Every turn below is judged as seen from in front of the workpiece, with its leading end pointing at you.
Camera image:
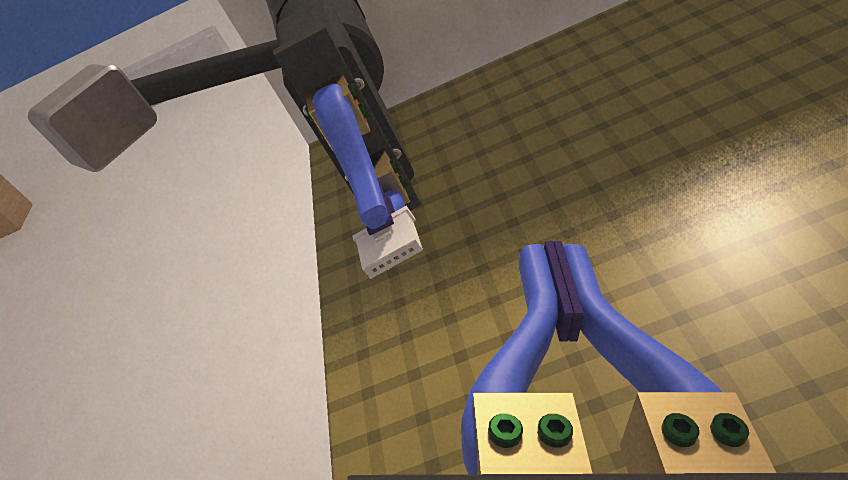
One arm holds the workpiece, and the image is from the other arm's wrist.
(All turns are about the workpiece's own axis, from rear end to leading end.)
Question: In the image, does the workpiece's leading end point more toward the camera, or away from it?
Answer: Toward
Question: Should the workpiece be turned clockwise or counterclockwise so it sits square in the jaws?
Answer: Clockwise
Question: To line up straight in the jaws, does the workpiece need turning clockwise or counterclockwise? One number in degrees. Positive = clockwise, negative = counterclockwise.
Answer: +5
